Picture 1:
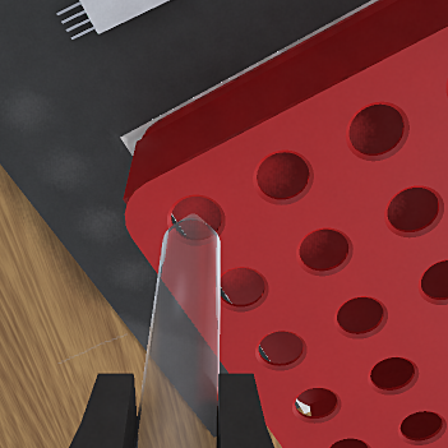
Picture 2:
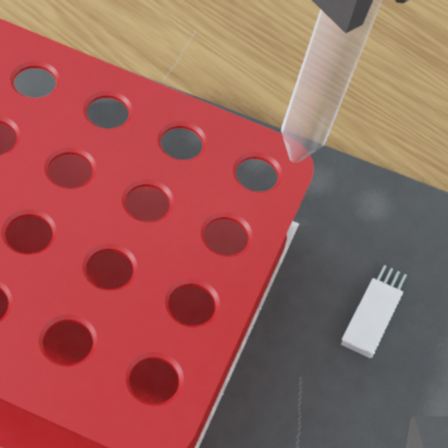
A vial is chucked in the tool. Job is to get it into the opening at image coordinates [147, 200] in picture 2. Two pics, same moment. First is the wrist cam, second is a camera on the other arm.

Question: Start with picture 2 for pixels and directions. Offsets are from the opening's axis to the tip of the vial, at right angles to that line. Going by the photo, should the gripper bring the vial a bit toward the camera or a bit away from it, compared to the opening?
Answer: A bit toward the camera, 12.6 mm.
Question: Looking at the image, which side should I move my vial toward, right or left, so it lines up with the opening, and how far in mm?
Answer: Left, 39.3 mm
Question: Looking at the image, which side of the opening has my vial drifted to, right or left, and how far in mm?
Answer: Right, 39.3 mm
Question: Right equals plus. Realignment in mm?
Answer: -39.3 mm
